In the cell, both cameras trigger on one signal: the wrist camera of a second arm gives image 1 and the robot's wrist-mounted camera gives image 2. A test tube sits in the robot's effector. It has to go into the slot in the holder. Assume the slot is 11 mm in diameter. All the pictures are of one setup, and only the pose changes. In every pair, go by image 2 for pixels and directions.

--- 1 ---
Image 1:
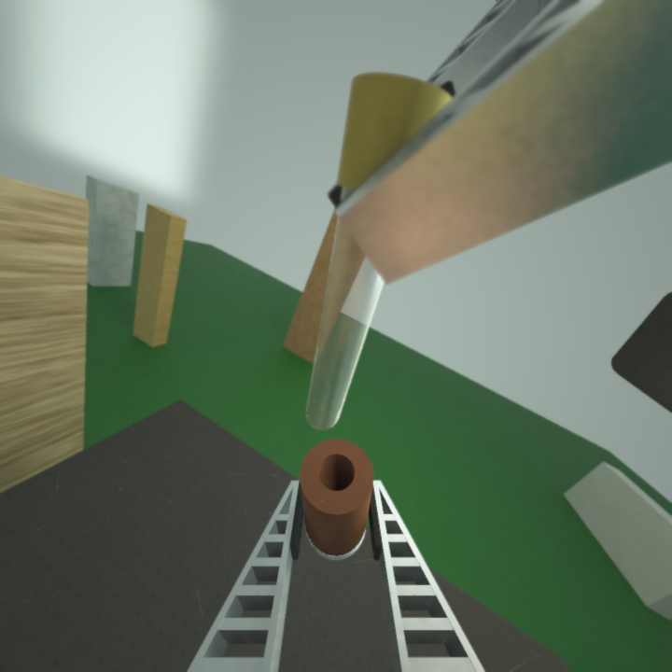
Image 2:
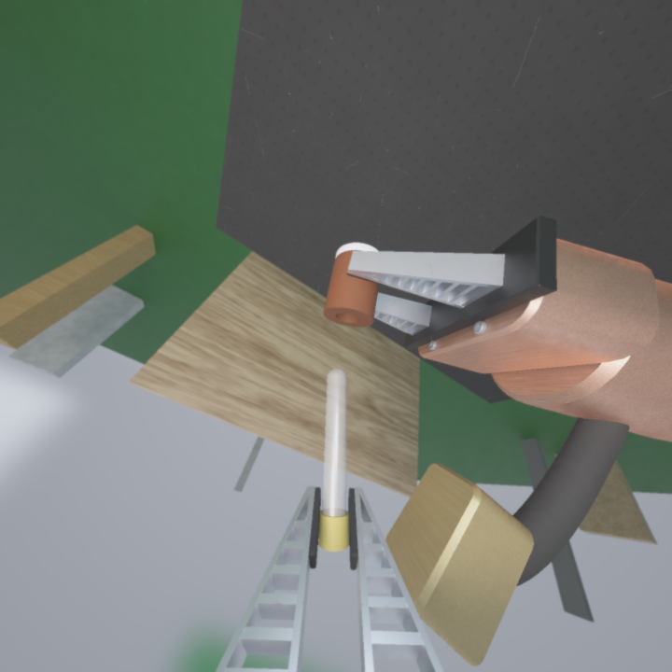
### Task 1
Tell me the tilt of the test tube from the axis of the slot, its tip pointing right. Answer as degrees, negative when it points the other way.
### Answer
-10
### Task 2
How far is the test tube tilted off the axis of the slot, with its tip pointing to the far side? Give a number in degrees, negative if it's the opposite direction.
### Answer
9
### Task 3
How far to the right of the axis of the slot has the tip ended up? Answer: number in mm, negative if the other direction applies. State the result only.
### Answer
0
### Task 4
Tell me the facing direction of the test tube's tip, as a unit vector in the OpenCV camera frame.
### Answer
[0.02, -0.91, 0.41]

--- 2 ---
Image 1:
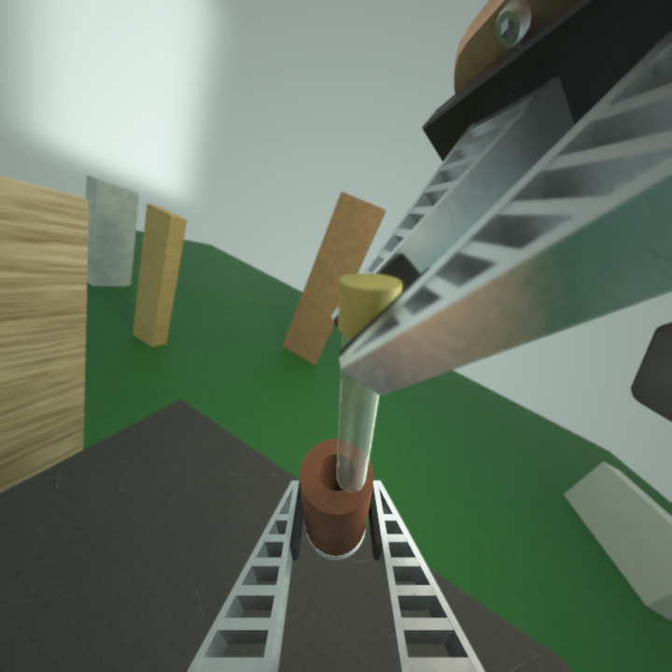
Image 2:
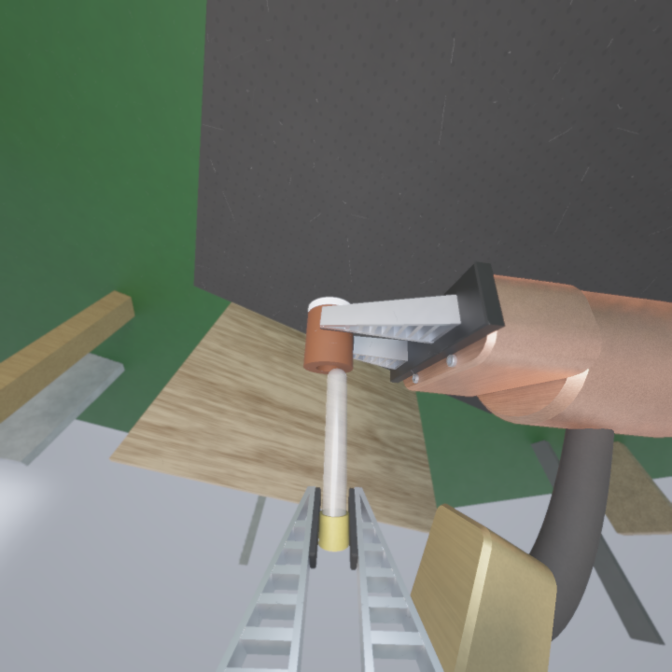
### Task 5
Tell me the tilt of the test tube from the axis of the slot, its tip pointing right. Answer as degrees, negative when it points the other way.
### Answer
0
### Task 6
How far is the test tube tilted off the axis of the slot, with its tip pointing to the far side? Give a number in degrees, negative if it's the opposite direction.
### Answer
1
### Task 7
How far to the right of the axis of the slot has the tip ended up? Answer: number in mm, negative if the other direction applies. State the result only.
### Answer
4
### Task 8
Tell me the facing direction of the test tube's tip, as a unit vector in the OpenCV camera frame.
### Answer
[0.02, -0.91, 0.41]

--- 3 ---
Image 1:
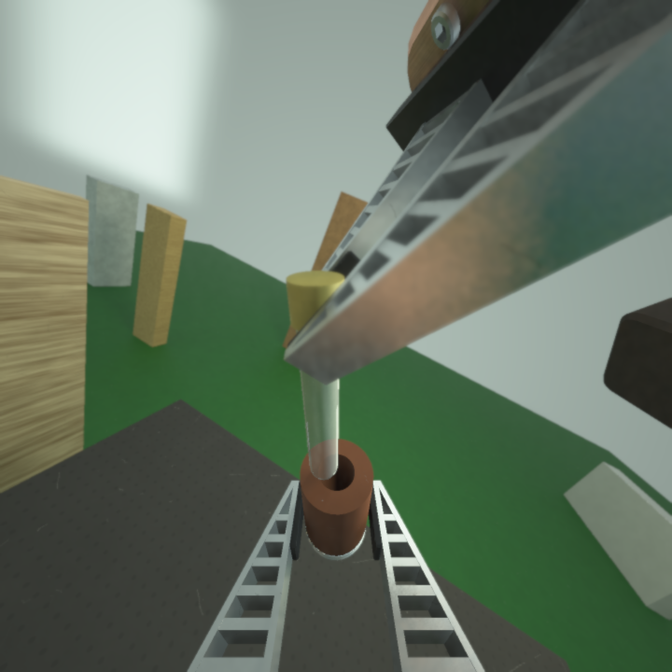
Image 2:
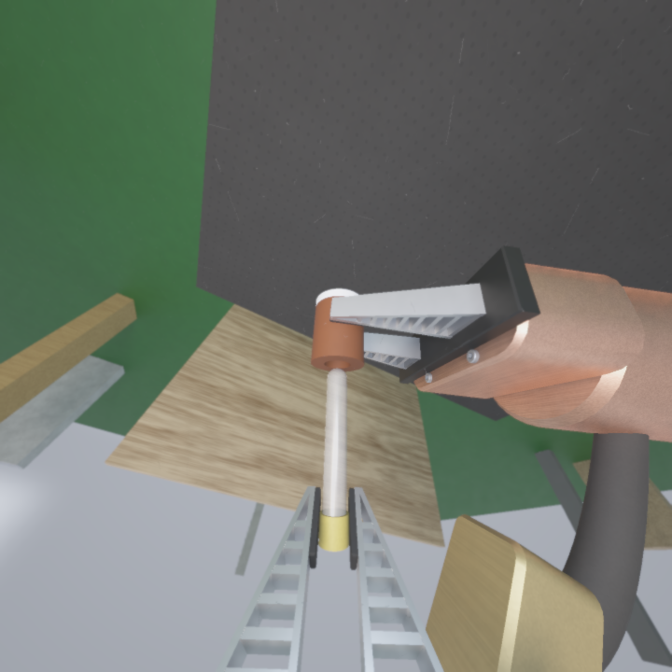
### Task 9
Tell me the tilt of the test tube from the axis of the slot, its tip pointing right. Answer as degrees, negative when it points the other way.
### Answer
-1
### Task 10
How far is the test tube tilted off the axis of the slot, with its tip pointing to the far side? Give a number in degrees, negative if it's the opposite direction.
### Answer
-1
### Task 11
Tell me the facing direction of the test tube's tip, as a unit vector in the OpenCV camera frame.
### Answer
[0.02, -0.91, 0.41]

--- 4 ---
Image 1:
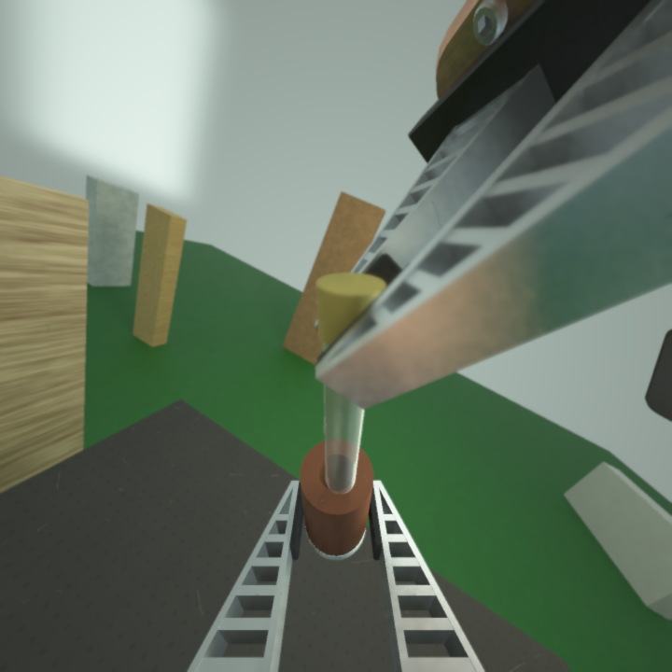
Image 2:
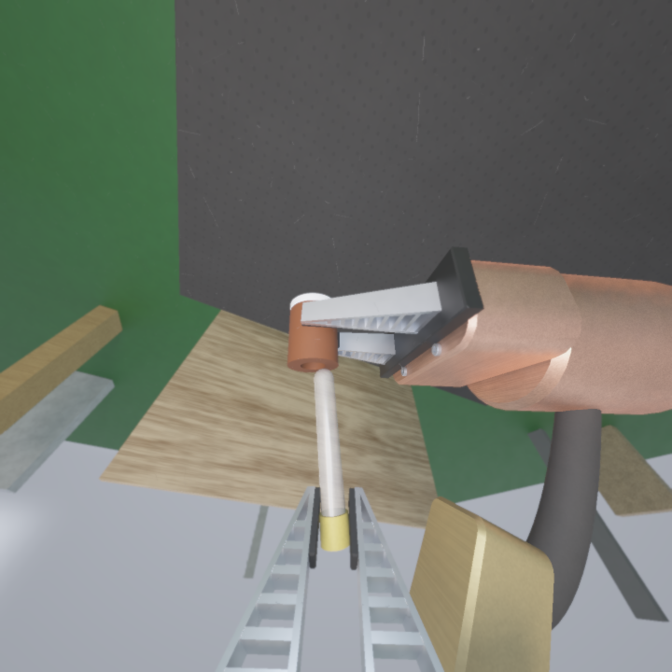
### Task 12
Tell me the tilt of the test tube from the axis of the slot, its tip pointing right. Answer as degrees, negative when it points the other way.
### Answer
-4
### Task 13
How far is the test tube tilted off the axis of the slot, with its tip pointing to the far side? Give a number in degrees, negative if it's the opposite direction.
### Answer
0
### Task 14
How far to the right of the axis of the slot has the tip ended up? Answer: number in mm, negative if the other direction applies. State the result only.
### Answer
4
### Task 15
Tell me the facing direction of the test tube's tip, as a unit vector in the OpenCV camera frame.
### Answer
[-0.09, -0.91, 0.41]
